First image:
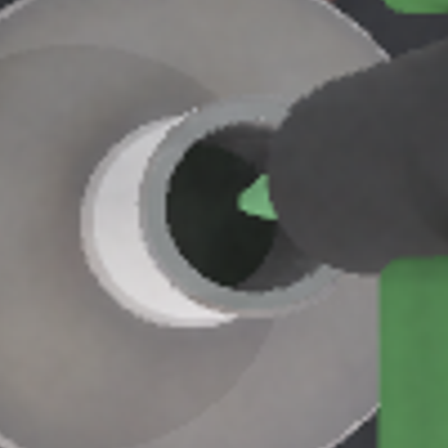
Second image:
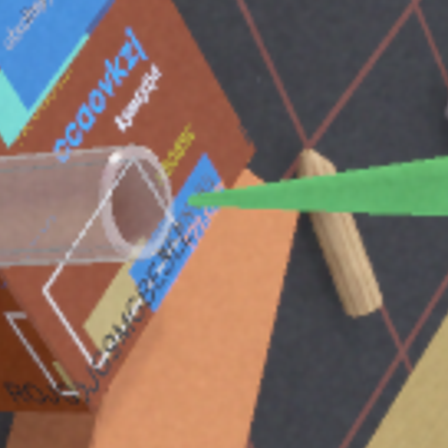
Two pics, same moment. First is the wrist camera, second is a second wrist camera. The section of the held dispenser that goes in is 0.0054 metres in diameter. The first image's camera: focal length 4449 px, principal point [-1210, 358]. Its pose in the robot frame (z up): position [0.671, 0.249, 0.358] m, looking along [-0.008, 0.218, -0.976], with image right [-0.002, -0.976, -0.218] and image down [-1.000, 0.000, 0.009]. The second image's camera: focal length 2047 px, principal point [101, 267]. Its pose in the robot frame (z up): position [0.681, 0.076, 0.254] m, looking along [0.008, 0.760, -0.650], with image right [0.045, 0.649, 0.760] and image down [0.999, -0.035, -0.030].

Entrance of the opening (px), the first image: [255, 206]
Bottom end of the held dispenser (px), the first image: [250, 201]
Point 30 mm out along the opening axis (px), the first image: [328, 188]
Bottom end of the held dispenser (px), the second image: [191, 200]
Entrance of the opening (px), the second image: [139, 202]
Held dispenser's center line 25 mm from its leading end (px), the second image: [414, 188]
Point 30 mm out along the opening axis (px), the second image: [410, 185]
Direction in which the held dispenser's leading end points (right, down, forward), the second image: [-0.73, 0.02, 0.69]
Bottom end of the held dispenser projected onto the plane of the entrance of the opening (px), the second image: [144, 203]
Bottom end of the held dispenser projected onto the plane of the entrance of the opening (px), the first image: [238, 204]

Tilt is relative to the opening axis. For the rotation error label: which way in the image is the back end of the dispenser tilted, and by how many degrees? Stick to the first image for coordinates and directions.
Right, 3°

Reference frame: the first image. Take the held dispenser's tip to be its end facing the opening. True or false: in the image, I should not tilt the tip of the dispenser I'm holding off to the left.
True

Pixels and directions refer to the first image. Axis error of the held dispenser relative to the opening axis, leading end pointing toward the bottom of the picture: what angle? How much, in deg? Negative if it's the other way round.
0

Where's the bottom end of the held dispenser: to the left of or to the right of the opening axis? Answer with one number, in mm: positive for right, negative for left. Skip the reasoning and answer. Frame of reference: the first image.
-1

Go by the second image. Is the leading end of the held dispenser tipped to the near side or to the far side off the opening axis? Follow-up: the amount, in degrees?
Far side, 3°

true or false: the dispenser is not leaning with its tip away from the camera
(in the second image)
false
